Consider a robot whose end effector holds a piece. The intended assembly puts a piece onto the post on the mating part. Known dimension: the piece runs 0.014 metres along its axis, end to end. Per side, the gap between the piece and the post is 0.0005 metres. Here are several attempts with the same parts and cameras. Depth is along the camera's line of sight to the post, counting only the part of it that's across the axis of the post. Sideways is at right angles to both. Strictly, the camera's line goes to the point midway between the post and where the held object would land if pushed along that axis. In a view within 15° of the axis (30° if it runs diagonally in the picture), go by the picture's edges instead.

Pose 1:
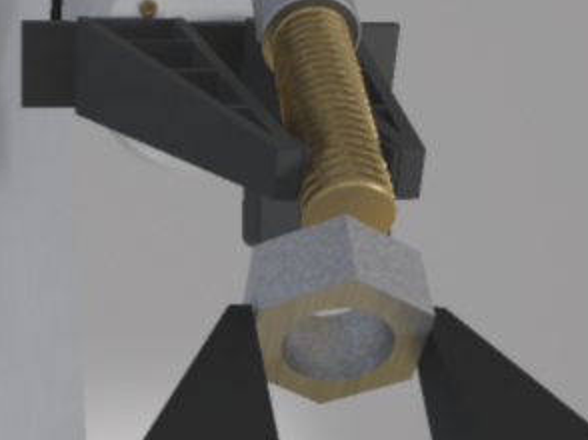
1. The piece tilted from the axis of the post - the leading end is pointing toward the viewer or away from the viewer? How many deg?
1 deg toward
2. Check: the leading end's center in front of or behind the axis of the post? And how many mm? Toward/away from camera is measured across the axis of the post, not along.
1 mm behind
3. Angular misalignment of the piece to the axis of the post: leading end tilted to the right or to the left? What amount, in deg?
2 deg right
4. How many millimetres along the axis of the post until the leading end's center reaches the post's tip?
12 mm

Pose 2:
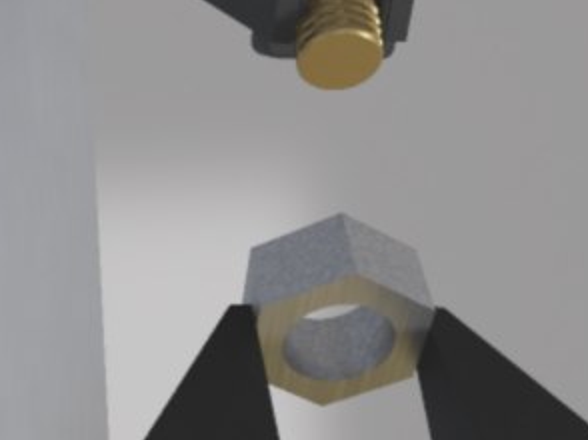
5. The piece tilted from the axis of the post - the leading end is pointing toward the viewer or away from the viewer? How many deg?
12 deg away
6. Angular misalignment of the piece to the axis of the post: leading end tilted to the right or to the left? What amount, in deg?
5 deg left
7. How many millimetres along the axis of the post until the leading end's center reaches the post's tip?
47 mm

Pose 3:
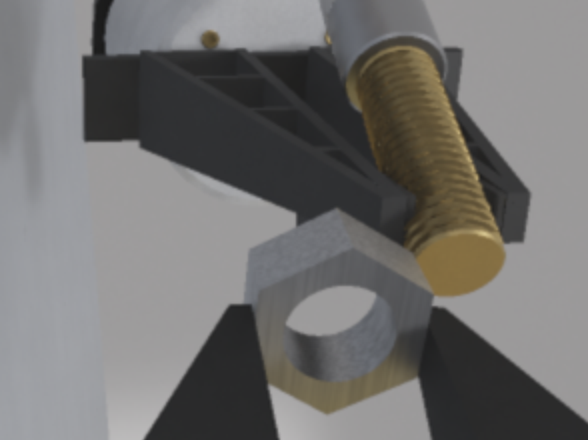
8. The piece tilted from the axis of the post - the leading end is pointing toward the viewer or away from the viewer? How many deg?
15 deg away
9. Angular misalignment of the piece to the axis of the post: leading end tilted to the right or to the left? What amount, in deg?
5 deg left
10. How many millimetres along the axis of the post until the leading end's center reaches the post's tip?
5 mm

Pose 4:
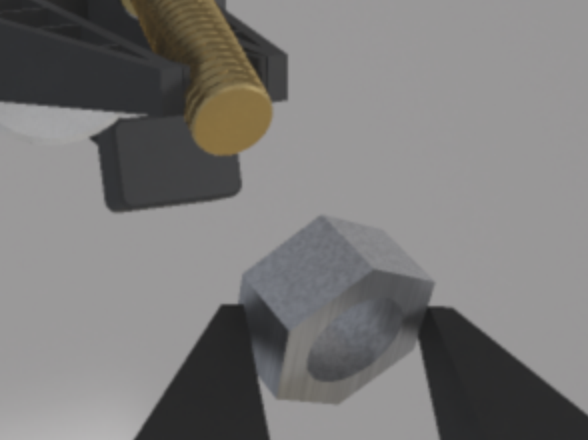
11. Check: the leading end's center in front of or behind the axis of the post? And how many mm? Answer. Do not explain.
4 mm behind
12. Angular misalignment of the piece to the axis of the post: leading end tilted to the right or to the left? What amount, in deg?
12 deg left
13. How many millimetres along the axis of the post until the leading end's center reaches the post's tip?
39 mm
